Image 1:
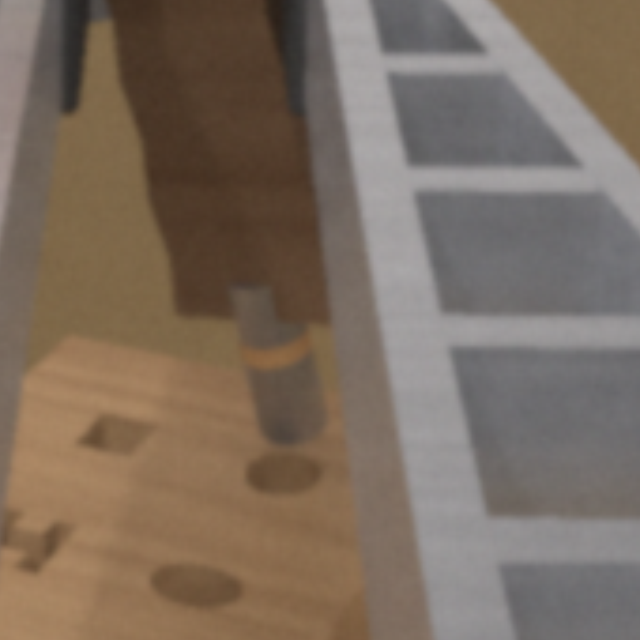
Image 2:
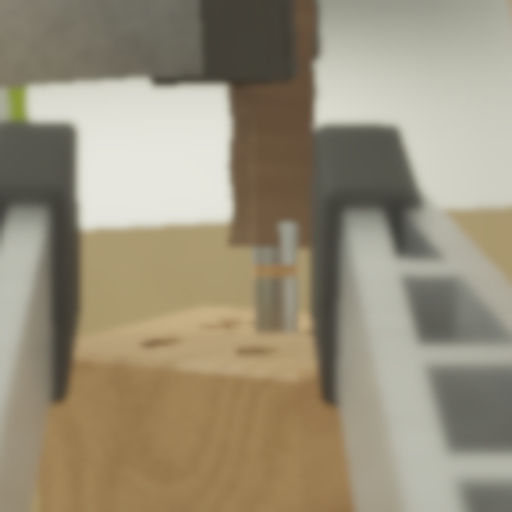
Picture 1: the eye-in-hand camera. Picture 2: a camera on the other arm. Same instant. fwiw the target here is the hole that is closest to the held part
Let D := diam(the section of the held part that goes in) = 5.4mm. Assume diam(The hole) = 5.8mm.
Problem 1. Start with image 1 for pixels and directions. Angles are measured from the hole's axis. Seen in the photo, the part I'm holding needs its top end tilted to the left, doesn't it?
No

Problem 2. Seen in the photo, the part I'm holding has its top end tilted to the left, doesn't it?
Yes

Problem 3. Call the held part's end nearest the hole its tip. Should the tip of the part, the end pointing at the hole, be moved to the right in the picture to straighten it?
No

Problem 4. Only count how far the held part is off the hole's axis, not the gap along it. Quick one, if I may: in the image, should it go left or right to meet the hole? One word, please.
left

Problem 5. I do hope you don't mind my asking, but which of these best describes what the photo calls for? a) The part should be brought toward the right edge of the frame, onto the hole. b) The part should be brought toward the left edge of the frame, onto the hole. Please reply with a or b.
b

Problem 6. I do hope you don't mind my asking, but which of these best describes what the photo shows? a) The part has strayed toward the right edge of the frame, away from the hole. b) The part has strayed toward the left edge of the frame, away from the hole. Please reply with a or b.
a

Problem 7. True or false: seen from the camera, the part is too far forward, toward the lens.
False

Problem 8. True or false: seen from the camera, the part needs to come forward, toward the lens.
True
